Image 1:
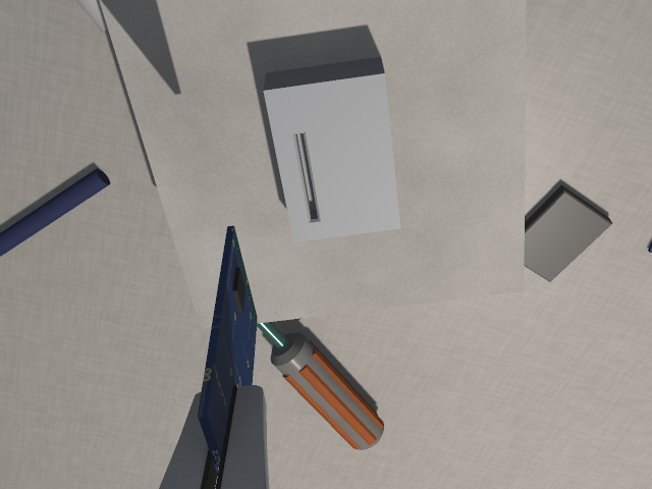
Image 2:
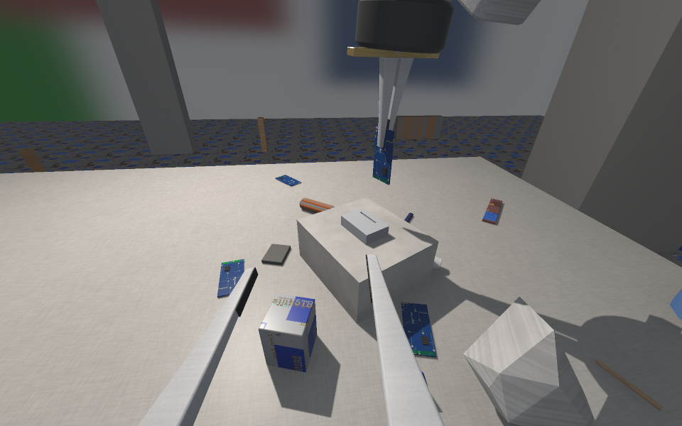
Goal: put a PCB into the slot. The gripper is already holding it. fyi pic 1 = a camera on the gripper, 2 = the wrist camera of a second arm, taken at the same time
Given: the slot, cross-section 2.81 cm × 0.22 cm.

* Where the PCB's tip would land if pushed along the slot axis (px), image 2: (377, 213)
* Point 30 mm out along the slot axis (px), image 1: (306, 235)
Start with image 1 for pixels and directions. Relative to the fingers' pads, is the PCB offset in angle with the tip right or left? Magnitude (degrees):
Left, 1°
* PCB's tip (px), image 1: (243, 273)
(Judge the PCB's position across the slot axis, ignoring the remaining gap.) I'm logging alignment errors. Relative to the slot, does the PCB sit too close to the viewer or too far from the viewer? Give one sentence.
It sits too far from the viewer.
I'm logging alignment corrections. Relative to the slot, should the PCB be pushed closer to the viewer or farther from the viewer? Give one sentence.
It should be pushed closer to the viewer.
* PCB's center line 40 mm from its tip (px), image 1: (229, 394)
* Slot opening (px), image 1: (307, 179)
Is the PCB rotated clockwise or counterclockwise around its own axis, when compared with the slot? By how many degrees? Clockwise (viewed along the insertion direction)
0°
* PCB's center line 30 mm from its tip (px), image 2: (382, 155)
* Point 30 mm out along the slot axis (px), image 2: (369, 194)
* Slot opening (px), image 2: (368, 217)
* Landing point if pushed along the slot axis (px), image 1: (255, 185)
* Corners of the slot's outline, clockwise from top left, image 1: (295, 135), (303, 134), (318, 219), (310, 220)
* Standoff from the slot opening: 43 mm
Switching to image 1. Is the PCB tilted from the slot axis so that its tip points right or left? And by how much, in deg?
Left, 1°
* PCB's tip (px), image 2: (380, 180)
